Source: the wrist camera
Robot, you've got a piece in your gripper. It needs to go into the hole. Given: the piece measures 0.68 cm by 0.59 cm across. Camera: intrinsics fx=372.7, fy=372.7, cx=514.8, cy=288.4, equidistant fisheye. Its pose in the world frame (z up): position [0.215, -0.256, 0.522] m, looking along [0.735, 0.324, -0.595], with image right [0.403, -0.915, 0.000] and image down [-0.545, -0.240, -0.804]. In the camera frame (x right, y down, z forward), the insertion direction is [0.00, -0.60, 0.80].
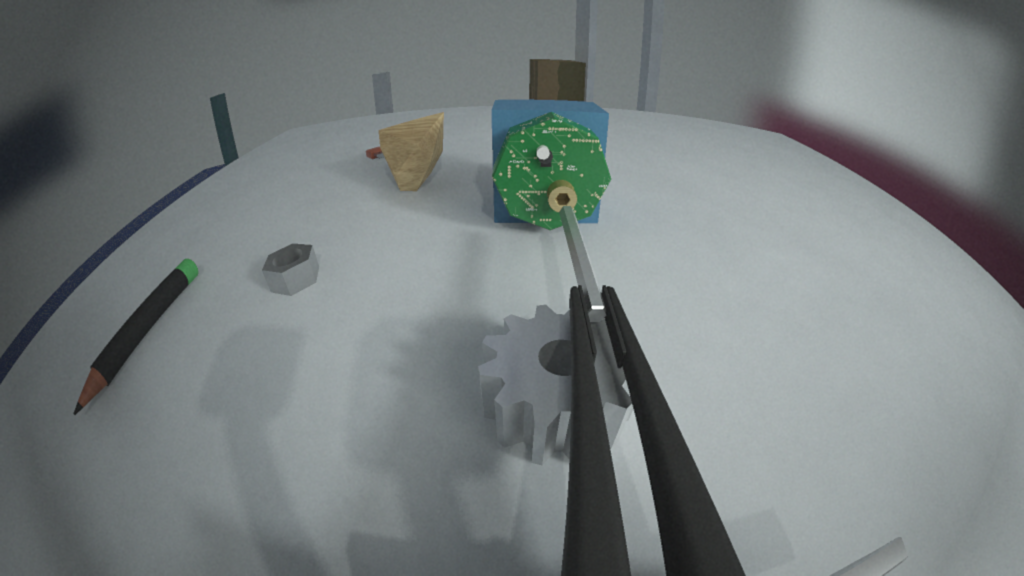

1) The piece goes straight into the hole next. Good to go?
Yes. It's lined up and straight, so guide it straight in.
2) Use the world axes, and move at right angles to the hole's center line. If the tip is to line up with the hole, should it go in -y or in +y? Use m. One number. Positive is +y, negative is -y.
0.0000
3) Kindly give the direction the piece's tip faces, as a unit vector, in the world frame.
[0.91, 0.41, 0.00]
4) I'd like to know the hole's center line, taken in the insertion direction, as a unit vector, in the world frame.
[0.91, 0.41, 0.00]
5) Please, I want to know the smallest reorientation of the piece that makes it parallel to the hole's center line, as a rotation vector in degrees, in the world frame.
[0, 0, 0]
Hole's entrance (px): (562, 199)
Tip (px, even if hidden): (566, 211)
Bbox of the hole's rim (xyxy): [555, 193, 569, 205]
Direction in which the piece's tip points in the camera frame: [-0.01, -0.60, 0.80]
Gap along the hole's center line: 0.0136 m
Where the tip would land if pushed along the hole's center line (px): (562, 199)
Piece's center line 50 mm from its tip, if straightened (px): (584, 274)
